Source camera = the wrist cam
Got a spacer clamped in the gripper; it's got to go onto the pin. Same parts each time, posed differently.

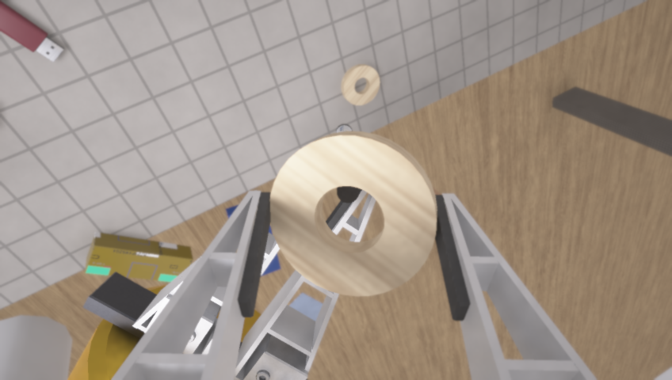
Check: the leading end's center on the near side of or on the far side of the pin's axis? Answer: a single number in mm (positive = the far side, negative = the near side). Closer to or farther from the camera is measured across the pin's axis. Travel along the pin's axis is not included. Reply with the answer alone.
1

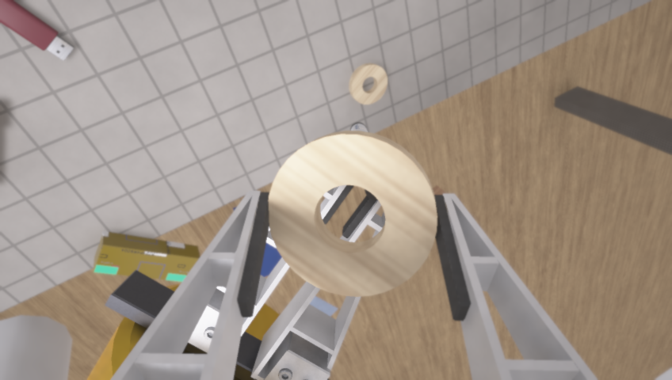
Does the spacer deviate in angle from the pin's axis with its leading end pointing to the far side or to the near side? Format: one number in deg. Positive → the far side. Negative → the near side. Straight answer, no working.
3
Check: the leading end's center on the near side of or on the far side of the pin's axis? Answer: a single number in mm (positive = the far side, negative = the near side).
1
